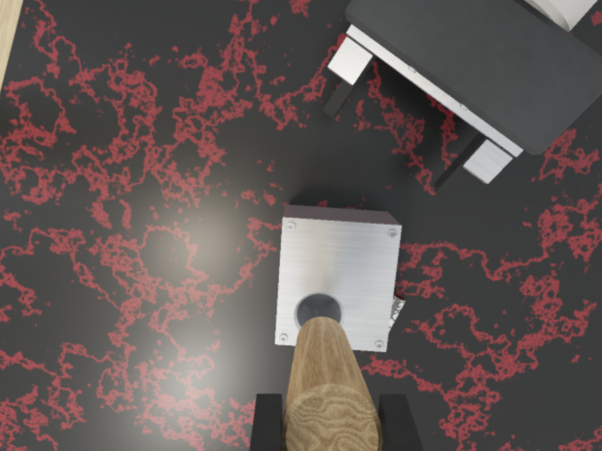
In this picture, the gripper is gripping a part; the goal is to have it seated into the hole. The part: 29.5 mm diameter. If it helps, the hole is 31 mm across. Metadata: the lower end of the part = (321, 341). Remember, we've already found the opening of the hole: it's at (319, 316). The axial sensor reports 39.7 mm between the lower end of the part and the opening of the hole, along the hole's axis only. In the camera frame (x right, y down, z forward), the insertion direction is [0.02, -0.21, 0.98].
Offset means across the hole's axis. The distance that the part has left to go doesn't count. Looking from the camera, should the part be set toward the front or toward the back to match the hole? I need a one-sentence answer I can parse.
It should be set toward the back.

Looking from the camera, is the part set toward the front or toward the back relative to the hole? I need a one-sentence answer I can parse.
It is set toward the front.

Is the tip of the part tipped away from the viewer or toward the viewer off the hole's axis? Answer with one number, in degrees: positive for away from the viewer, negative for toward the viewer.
17

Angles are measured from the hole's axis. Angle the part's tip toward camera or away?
toward

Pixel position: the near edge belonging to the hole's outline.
(317, 294)

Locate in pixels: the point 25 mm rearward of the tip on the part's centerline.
(322, 352)

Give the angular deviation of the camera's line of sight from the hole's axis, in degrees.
26

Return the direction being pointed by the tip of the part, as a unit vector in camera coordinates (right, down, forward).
[0.04, 0.08, 1.00]

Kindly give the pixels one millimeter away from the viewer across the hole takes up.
1.4

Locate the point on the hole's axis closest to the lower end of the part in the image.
(321, 346)

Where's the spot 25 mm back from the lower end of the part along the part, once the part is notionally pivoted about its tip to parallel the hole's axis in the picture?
(323, 366)

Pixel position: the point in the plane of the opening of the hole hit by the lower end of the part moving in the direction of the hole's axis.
(319, 312)
